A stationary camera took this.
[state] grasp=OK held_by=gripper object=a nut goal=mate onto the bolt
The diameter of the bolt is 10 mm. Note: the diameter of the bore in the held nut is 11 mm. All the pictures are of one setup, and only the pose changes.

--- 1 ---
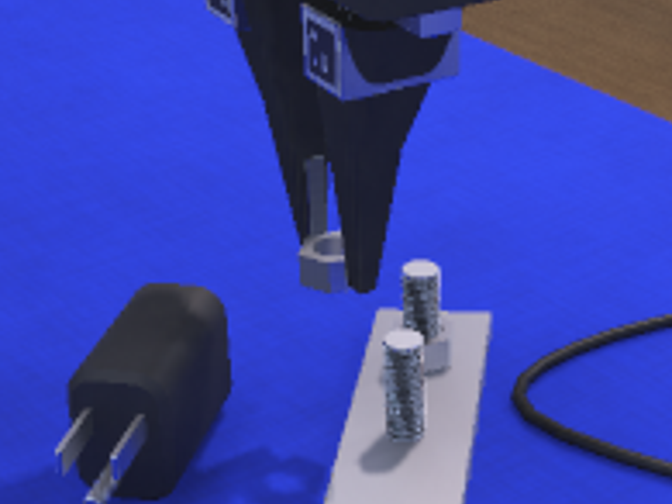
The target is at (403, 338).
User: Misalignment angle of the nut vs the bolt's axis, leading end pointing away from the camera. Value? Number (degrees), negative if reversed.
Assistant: -2
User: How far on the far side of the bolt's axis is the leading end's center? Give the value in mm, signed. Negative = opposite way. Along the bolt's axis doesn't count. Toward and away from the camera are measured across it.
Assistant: 13
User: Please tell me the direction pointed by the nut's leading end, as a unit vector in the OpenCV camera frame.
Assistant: [0.00, 0.91, 0.41]
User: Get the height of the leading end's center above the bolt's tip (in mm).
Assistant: 10 mm

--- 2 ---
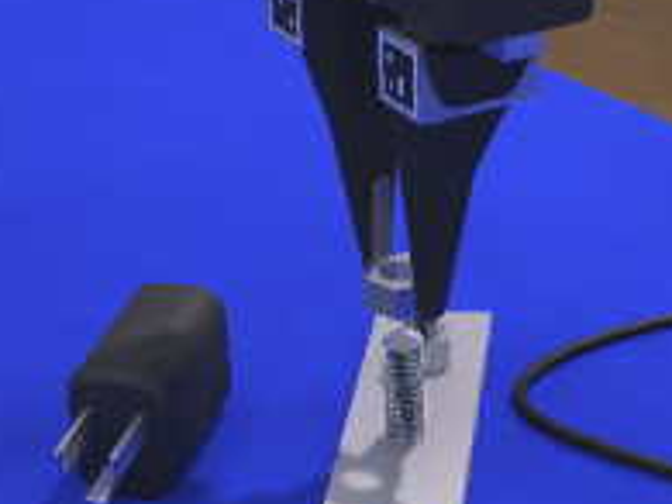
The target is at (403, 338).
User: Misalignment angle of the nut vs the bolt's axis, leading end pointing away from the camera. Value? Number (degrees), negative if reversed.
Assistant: 0
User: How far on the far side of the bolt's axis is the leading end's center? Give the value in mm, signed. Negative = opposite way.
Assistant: 0
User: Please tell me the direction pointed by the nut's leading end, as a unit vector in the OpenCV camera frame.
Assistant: [-0.02, 0.90, 0.44]
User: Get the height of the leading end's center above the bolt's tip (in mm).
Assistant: 10 mm

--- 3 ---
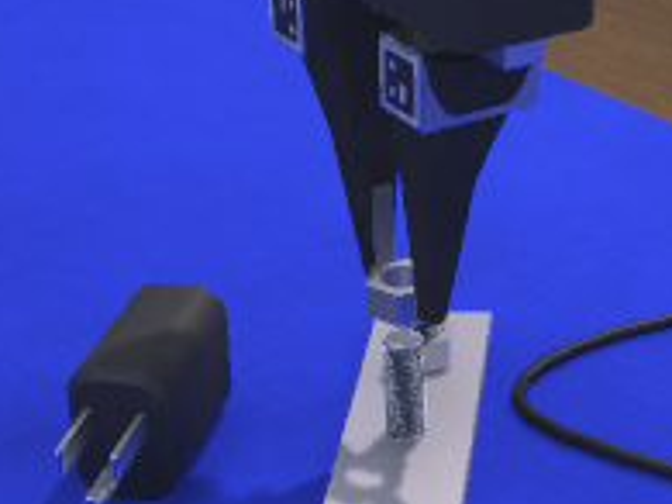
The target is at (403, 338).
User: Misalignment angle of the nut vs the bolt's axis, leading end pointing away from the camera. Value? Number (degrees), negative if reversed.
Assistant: 0
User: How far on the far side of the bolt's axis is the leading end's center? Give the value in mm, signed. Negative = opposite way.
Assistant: 0
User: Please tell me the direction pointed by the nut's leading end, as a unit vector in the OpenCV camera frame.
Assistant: [-0.03, 0.90, 0.44]
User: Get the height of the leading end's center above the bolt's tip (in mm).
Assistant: 8 mm

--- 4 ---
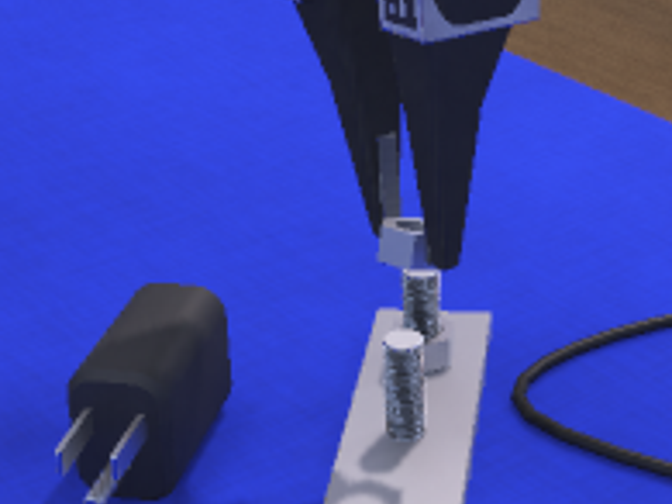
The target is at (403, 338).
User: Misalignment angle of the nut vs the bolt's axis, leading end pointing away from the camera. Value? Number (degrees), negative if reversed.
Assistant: -14
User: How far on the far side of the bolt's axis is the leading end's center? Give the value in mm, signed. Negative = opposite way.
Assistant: -5
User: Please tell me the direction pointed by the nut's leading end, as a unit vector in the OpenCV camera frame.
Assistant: [-0.16, 0.97, 0.20]
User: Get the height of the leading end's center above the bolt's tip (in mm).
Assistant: 23 mm

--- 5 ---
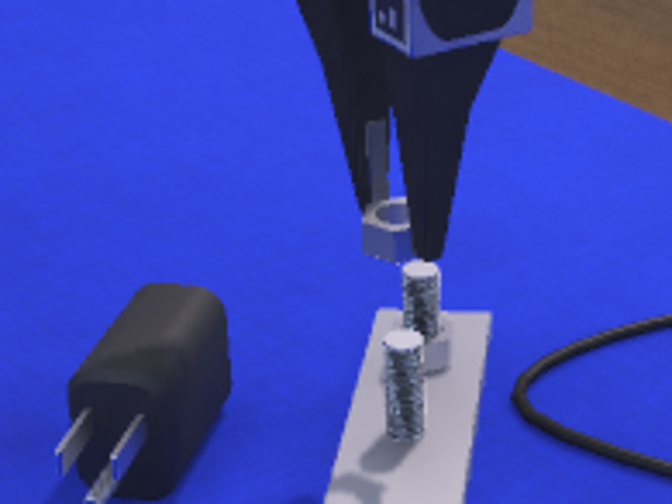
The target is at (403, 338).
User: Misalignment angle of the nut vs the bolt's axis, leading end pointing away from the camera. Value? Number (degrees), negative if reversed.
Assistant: 0
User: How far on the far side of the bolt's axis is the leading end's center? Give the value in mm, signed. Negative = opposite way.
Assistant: 0
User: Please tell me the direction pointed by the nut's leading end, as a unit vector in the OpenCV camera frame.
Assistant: [-0.02, 0.90, 0.44]
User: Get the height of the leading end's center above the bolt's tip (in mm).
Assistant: 25 mm
